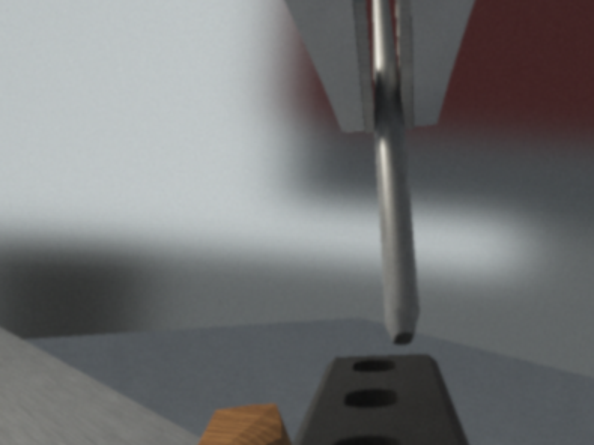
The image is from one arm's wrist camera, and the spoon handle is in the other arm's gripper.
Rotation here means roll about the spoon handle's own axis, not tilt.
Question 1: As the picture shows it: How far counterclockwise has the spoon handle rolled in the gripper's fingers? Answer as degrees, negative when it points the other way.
-8.0

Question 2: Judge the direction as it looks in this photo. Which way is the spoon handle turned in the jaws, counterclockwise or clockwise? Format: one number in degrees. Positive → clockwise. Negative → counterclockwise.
+8.0

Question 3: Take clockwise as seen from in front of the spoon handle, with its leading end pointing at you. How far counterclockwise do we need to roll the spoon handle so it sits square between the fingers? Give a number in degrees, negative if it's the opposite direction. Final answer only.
+8.0

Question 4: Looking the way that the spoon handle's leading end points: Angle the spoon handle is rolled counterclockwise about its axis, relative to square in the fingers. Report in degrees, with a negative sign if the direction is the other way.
+8.0
